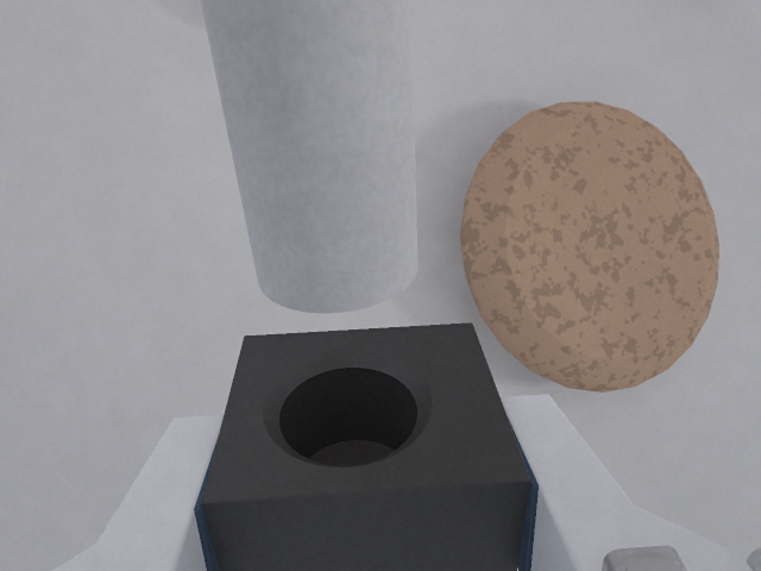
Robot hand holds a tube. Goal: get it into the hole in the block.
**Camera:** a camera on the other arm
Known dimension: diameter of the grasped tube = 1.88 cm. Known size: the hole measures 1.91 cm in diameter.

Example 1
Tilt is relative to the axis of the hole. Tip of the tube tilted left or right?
Right
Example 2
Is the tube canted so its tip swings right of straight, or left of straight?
Right
